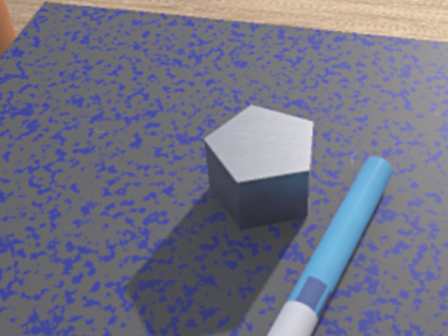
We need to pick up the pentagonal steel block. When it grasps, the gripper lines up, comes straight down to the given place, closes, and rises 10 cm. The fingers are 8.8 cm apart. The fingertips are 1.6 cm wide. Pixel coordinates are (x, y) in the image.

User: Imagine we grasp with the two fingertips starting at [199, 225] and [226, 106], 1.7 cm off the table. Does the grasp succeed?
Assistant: No.
